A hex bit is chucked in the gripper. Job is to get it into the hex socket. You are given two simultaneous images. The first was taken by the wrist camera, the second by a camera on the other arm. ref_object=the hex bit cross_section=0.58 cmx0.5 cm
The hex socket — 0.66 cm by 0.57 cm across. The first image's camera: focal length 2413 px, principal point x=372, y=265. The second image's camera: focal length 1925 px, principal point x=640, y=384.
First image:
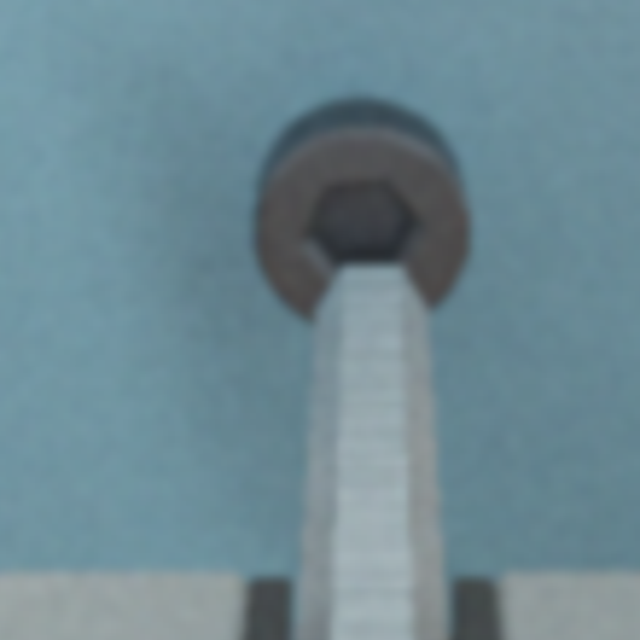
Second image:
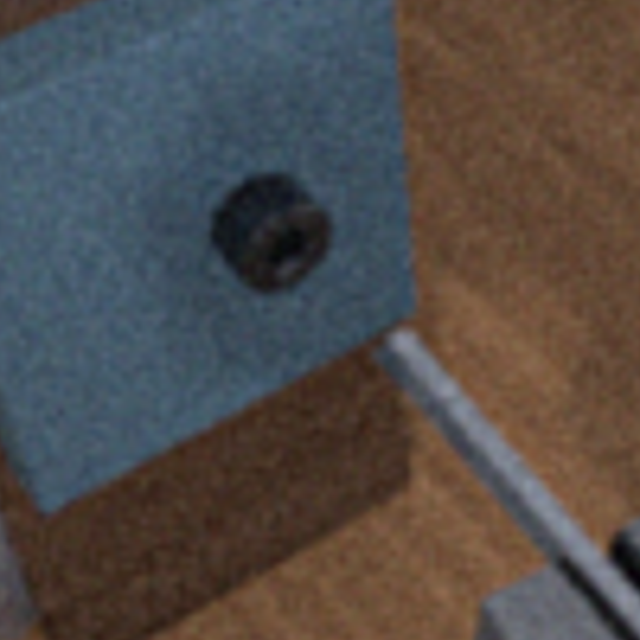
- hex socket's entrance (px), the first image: x=362, y=235

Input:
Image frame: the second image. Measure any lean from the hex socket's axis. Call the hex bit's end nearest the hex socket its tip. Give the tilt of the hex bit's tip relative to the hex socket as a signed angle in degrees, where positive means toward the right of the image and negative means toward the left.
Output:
+1.7°

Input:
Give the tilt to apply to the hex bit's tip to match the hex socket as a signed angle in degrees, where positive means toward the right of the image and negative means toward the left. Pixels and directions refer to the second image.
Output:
-1.7°
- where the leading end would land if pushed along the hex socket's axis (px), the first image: x=363, y=183

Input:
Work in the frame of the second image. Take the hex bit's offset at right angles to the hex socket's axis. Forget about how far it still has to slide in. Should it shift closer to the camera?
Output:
No

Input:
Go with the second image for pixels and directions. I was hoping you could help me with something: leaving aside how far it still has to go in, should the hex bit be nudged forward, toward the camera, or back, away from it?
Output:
back
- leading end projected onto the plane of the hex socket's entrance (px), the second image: x=289, y=232

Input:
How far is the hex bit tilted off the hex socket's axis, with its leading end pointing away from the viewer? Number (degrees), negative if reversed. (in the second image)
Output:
-0.5
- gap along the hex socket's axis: 23.4 mm
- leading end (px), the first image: x=372, y=309
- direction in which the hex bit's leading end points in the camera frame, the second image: [-0.60, -0.65, 0.47]
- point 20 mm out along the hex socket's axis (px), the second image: x=376, y=348
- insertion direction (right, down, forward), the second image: [-0.62, -0.62, 0.47]
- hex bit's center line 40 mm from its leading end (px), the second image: x=589, y=574
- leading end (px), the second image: x=393, y=345
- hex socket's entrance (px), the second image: x=289, y=252
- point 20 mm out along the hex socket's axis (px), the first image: x=369, y=347
